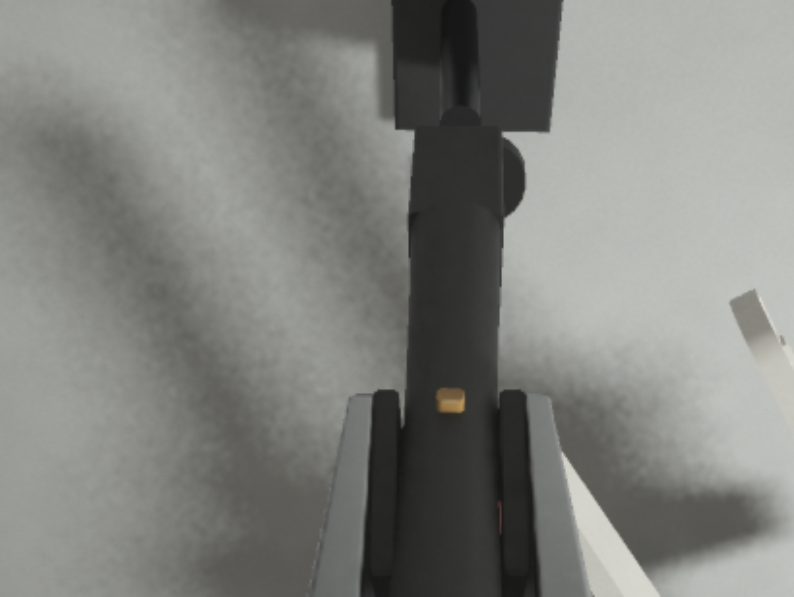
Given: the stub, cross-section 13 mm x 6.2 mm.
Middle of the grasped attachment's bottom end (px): (458, 186)
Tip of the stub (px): (459, 146)
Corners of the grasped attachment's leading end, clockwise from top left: (414, 124), (502, 125), (497, 242), (417, 241)
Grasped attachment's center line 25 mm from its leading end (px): (454, 313)
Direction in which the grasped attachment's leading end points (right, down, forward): [0.02, -0.76, 0.65]
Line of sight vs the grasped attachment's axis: 34 degrees

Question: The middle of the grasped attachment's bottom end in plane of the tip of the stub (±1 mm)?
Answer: No
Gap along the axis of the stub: 20.7 mm
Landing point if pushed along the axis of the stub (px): (457, 102)
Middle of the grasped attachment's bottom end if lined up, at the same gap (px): (460, 230)
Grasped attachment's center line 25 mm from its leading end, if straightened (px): (459, 313)

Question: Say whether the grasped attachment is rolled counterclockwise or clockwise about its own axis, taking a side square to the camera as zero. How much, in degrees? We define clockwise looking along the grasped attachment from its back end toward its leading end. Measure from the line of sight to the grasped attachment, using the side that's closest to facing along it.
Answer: 1 degree counterclockwise

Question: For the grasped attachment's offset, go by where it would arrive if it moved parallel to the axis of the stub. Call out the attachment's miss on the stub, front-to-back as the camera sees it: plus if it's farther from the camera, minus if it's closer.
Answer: -7.0 mm

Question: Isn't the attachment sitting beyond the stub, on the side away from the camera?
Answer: No

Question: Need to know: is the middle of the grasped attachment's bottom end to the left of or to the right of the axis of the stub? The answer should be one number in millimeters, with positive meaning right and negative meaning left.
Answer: -0.3

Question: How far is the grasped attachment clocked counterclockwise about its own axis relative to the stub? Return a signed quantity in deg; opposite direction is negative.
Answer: +1

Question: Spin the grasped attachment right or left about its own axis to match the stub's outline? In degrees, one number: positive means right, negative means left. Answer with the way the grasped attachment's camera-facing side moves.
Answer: +1

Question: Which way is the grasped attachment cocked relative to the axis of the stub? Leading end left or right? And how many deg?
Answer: 1 degree right

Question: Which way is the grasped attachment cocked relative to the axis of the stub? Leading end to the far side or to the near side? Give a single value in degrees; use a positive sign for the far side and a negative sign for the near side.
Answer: 0
